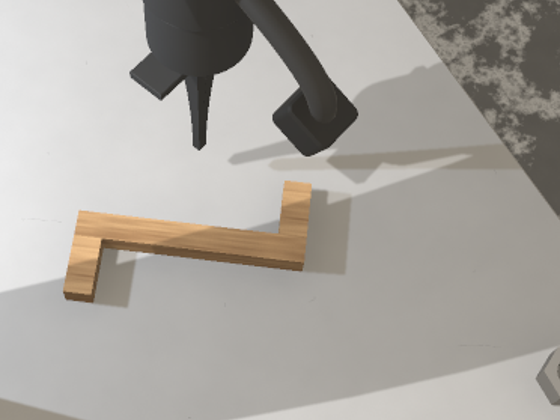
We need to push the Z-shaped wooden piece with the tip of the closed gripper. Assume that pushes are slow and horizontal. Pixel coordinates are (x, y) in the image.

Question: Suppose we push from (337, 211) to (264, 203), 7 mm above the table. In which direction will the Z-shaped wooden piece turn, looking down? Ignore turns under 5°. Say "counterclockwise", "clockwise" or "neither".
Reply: counterclockwise

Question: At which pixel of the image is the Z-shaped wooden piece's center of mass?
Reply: (190, 240)

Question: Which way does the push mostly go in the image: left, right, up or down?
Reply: left
